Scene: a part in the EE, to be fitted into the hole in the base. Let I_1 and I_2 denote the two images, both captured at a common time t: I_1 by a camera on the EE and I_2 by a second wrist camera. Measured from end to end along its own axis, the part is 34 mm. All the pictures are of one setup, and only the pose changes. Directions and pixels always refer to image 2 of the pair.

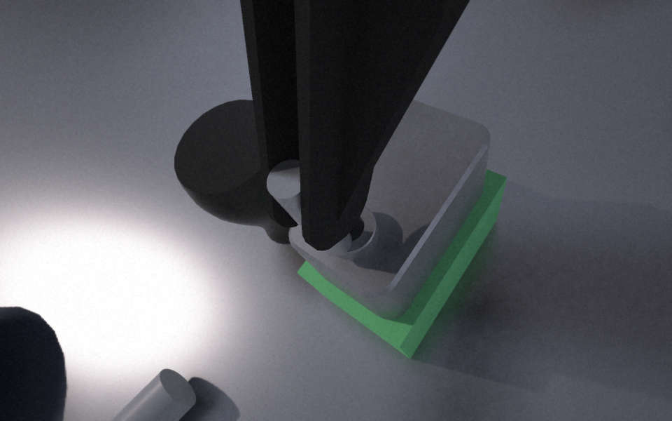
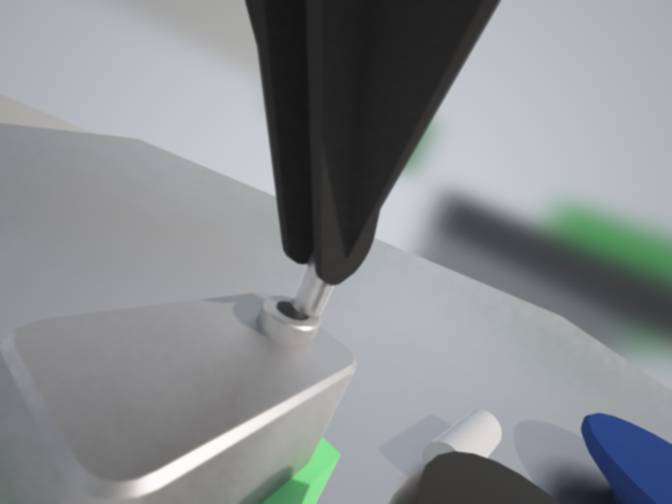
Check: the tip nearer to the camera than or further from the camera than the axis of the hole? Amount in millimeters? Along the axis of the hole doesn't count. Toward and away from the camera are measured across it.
Further, 5 mm
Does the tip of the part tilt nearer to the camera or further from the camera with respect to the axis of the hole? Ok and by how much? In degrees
Nearer, 1.0°
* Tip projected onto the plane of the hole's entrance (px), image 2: (306, 308)
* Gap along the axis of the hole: 0 mm

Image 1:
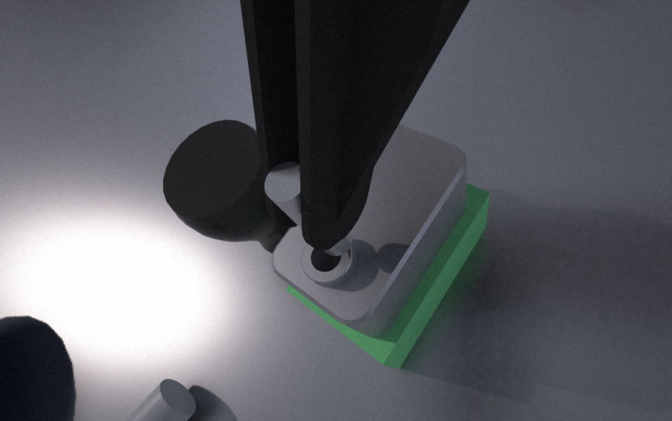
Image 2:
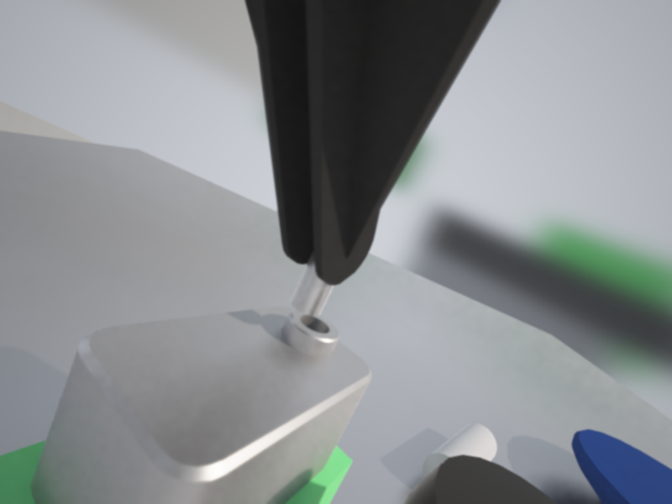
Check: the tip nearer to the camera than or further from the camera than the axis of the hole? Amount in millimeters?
Nearer, 3 mm
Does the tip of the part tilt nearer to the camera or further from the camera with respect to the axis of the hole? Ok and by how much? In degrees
Further, 0.1°
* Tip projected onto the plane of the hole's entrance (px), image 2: (298, 321)
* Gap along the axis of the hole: 5 mm

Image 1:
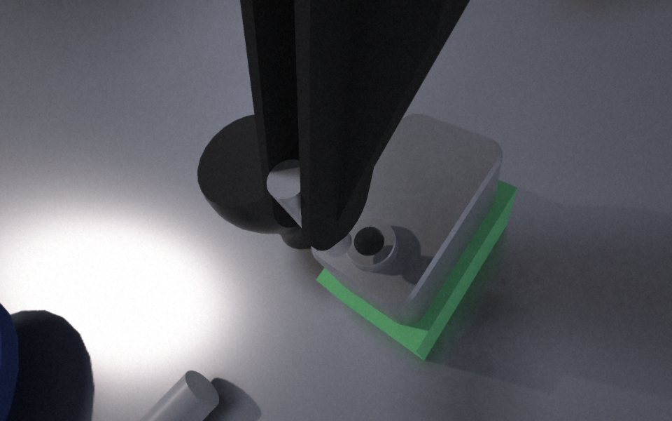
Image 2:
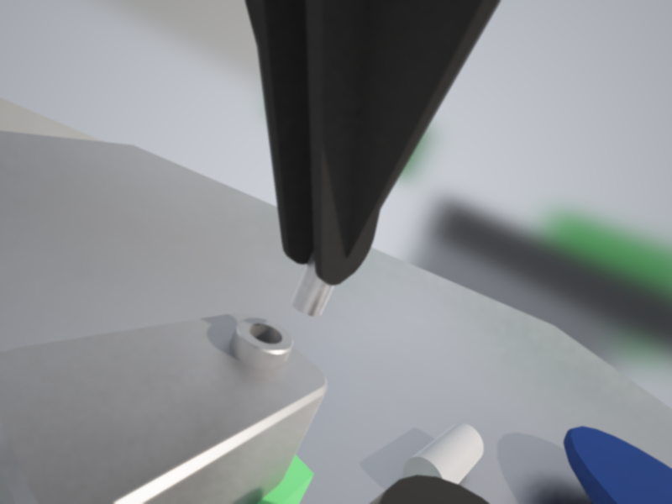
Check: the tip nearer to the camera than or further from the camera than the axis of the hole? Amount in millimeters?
Further, 4 mm
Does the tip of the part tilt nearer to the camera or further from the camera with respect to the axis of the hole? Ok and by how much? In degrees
0.0°
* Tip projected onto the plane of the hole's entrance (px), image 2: (292, 337)
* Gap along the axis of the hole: 10 mm

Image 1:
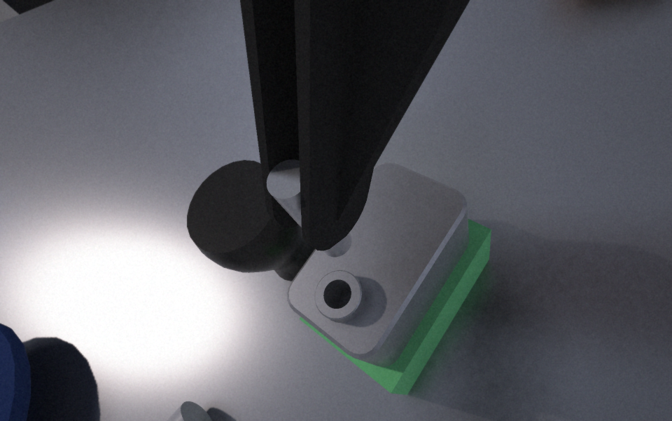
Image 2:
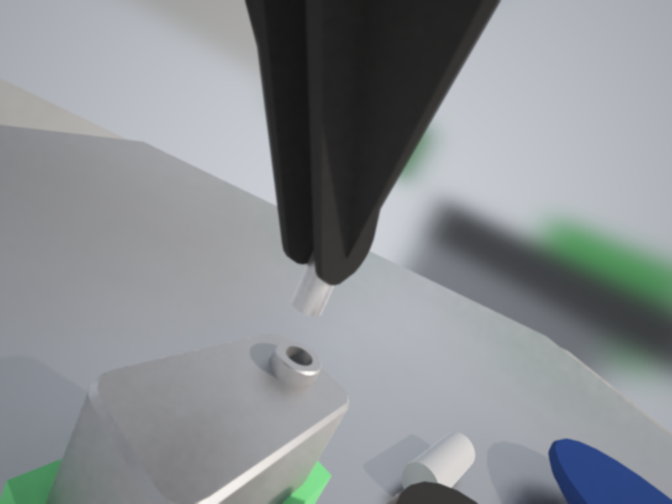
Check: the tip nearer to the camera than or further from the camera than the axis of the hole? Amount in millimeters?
Nearer, 10 mm
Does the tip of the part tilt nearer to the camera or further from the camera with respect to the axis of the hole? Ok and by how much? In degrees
Nearer, 0.1°
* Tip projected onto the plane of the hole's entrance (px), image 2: (276, 365)
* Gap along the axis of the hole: 19 mm

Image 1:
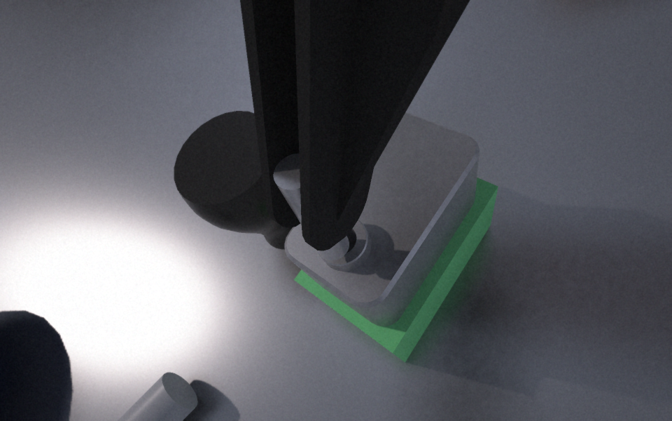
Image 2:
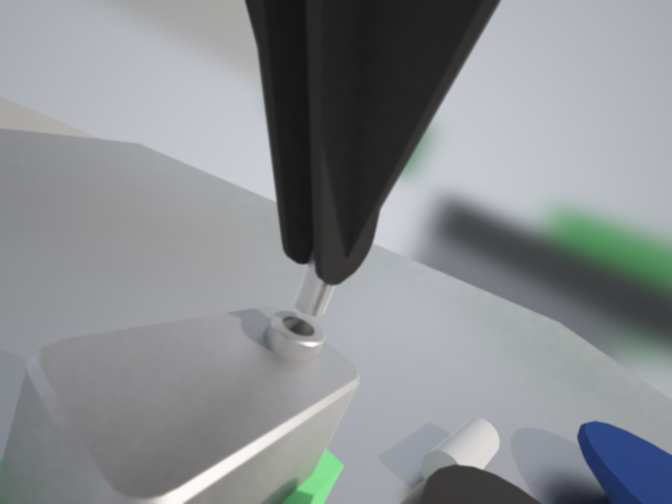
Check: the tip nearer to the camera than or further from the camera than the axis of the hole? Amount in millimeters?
Further, 4 mm
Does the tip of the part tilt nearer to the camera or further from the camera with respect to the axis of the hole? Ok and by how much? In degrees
Further, 4.5°
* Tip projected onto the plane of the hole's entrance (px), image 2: (302, 321)
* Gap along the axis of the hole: 5 mm
